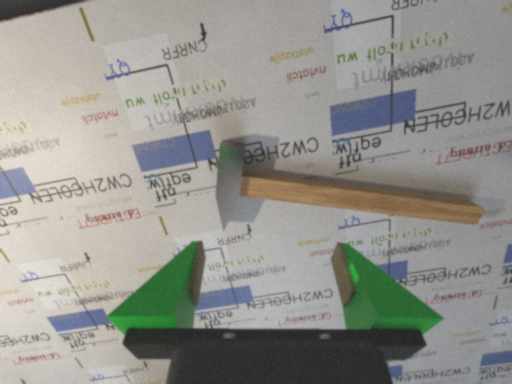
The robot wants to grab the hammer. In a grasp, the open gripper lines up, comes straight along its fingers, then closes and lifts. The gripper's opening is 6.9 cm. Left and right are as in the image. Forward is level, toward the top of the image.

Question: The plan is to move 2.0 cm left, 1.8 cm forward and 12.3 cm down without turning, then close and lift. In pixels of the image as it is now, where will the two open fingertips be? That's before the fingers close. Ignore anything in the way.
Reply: (204, 157) and (276, 158)

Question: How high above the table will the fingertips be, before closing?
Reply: 1.0 cm

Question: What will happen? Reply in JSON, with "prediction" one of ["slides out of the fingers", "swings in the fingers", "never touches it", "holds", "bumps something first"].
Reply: {"prediction": "holds"}
